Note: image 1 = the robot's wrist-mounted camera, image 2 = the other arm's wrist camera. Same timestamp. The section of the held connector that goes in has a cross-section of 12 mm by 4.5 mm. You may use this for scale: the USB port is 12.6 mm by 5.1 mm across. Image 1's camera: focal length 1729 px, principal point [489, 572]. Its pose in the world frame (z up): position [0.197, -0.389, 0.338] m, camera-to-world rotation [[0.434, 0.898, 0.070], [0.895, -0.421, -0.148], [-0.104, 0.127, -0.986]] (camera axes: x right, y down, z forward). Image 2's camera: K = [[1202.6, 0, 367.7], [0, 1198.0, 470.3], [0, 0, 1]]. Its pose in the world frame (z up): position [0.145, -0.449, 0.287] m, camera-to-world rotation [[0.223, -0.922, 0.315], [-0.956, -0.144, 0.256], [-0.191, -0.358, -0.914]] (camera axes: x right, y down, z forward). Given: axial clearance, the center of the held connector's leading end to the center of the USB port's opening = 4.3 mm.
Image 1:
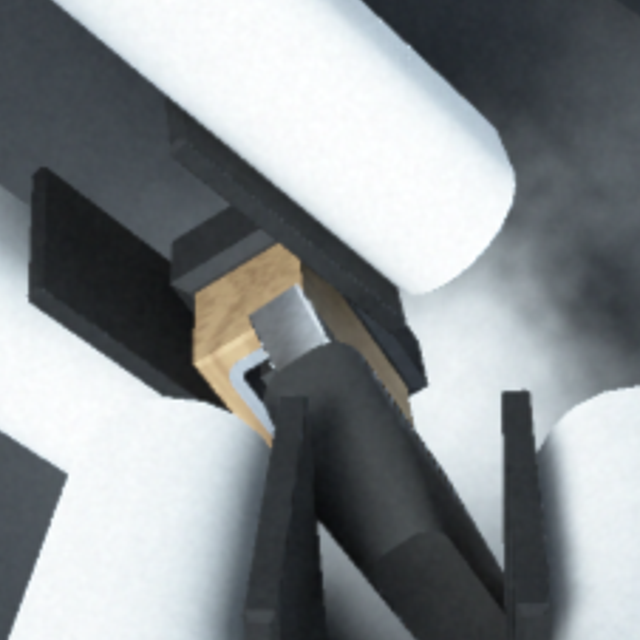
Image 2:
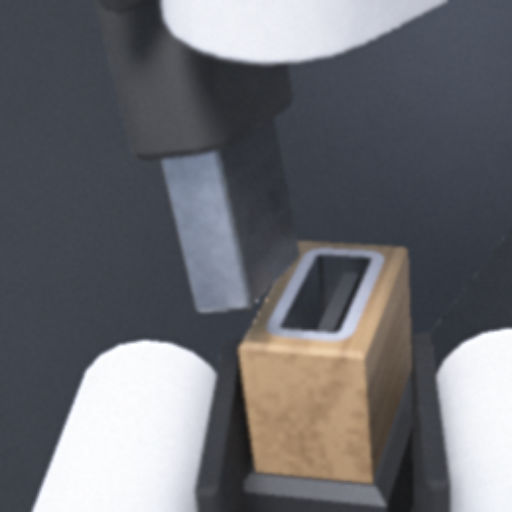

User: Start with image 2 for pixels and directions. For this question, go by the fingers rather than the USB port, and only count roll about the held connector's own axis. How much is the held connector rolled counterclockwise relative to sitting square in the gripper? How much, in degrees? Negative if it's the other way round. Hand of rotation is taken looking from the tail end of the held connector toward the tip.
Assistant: 26.2
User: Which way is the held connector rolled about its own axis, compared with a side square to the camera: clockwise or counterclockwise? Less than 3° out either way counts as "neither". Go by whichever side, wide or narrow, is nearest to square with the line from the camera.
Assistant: Clockwise
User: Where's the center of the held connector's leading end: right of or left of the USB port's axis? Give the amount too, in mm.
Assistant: Left, 6.1 mm
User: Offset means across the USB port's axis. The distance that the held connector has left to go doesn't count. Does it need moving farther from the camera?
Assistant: Yes.
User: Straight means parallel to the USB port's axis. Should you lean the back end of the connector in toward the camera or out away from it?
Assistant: toward
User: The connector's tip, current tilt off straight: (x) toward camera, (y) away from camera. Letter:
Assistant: x
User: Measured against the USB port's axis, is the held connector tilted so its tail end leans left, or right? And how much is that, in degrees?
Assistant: Left, 5.0°
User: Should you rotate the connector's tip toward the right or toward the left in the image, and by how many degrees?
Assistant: Toward the left, 5.0°
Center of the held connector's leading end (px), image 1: [311, 353]
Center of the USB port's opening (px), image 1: [311, 416]
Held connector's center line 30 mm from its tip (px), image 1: [438, 593]
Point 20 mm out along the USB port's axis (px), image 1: [324, 554]
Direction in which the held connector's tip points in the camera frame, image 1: [-0.34, -0.60, 0.72]
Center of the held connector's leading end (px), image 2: [251, 284]
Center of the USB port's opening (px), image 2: [327, 292]
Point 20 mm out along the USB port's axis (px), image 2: [308, 56]
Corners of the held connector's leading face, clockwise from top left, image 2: [195, 313], [251, 261], [302, 257], [251, 310]
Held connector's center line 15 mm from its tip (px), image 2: [209, 88]
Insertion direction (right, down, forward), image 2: [0.05, 0.78, 0.63]
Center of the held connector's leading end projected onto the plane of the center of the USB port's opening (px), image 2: [257, 331]
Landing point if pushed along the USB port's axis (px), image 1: [308, 327]
